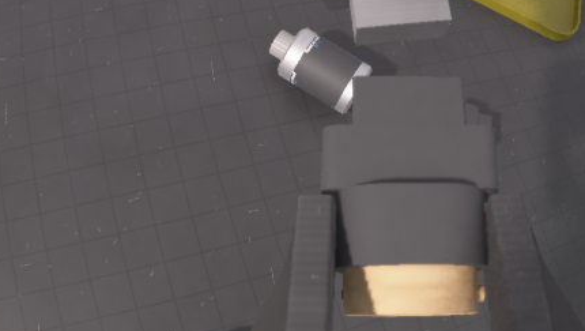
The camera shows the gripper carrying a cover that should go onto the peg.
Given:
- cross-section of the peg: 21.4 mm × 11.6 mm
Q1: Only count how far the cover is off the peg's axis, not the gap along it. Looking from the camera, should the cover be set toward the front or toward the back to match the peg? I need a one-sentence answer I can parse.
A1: It should be set toward the front.

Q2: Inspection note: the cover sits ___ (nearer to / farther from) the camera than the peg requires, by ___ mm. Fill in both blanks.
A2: Farther from, 7.8 mm

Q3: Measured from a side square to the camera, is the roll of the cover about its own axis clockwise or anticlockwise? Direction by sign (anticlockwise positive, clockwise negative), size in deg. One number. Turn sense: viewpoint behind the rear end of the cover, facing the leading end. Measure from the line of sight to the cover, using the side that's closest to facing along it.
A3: -5

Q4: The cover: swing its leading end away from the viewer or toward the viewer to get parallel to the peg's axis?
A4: Toward

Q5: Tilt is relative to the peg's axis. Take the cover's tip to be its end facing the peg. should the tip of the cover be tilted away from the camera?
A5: no

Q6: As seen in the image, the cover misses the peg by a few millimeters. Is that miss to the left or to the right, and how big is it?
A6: To the left, 1.1 mm

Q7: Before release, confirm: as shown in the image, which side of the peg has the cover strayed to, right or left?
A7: Left

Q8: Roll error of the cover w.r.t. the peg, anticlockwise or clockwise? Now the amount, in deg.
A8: Anticlockwise, 1°
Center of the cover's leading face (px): x=405, y=89
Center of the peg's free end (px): x=401, y=32
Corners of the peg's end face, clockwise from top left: x=356, y=28, x=451, y=19, x=442, y=37, x=355, y=45
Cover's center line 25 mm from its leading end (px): x=408, y=191
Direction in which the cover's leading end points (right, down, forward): [0.01, -0.94, 0.34]
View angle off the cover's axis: 66°
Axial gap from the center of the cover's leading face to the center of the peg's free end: 11.5 mm
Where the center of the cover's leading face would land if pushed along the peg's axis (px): x=399, y=44
